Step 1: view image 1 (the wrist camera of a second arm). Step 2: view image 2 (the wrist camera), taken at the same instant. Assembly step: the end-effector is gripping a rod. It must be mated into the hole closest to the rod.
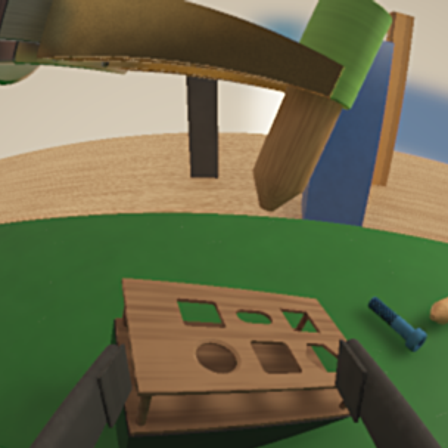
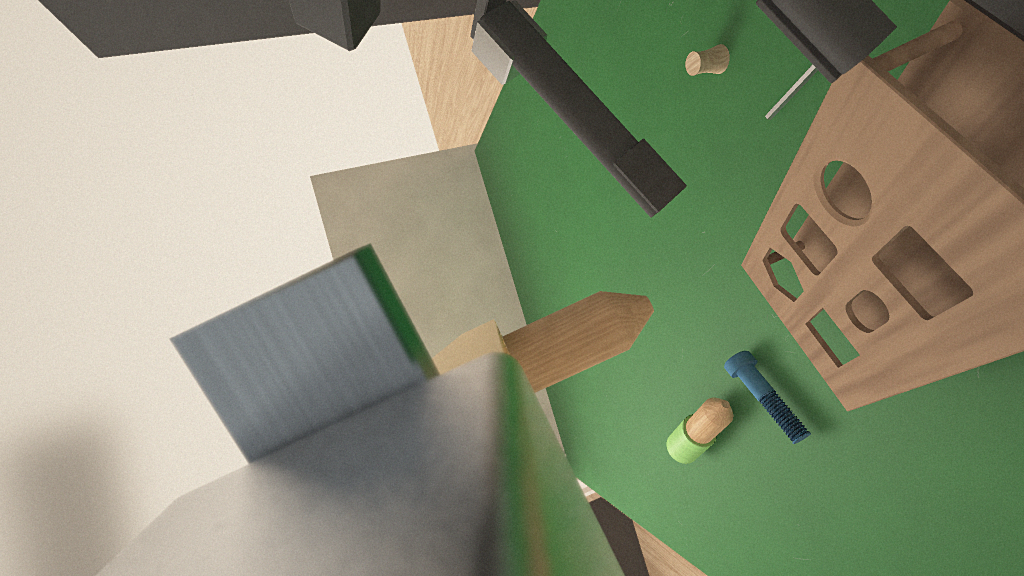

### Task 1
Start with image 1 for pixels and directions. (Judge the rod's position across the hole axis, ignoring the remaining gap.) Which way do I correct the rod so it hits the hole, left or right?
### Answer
right

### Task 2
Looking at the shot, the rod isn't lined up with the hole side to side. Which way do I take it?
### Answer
Right

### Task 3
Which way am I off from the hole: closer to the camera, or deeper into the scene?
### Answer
Deeper into the scene.

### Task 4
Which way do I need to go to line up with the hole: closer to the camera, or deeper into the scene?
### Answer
Closer to the camera.
